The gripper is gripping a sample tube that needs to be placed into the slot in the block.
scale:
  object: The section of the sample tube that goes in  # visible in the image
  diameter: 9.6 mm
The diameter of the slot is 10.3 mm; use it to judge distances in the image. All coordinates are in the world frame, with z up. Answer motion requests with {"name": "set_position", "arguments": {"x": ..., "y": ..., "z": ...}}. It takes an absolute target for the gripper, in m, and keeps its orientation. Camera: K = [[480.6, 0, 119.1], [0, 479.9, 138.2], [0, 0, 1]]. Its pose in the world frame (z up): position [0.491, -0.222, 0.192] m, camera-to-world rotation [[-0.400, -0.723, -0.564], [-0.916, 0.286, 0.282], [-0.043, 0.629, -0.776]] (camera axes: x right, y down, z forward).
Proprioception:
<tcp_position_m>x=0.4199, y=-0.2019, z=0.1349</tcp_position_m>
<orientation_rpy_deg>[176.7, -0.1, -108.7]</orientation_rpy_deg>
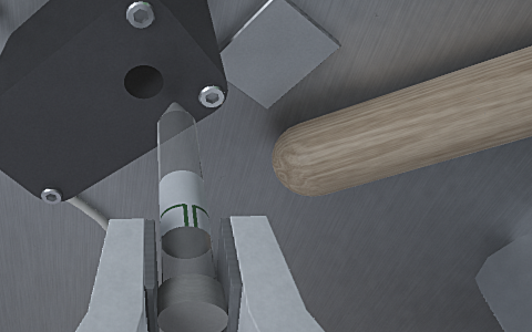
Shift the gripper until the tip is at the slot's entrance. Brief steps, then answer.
Now at x=0.4199, y=-0.2019, z=0.1349
Move by x=0.0084, y=0.0055, z=-0.0025
x: 0.4199 + 0.0084 = 0.4283
y: -0.2019 + 0.0055 = -0.1964
z: 0.1349 - 0.0025 = 0.1324
=> {"name": "set_position", "arguments": {"x": 0.4283, "y": -0.1964, "z": 0.1324}}
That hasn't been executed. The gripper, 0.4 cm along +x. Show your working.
Now at x=0.4199, y=-0.2019, z=0.1349
Move by x=0.0040, y=0.0000, z=0.0000
x: 0.4199 + 0.0040 = 0.4239
y: -0.2019 + 0.0000 = -0.2019
z: 0.1349 + 0.0000 = 0.1349
=> {"name": "set_position", "arguments": {"x": 0.4239, "y": -0.2019, "z": 0.1349}}
